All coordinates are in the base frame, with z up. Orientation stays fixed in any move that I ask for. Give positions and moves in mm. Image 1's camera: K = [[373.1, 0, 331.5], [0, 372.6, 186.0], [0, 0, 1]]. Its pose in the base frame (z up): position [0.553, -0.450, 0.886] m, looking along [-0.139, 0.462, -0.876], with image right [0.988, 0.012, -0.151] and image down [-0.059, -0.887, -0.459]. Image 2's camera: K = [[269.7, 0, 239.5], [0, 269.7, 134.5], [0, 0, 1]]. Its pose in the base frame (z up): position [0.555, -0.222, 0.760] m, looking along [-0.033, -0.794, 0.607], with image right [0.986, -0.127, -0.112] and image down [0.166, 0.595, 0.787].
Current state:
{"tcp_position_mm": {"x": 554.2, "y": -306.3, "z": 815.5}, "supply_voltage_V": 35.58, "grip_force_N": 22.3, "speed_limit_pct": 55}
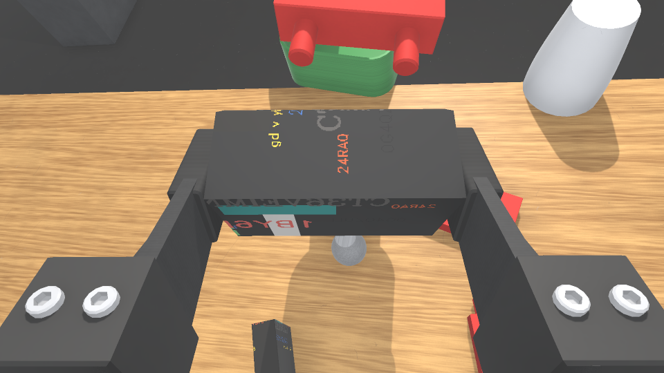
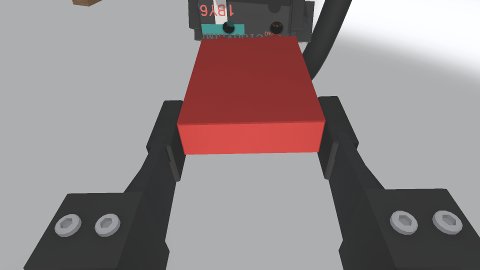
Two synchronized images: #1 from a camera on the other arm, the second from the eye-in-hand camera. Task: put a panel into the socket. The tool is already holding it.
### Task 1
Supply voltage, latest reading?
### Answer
35.58 V
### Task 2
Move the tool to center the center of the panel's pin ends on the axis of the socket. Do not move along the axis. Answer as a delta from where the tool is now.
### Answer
{"x": 0.0, "y": 0.0, "z": 0.1}
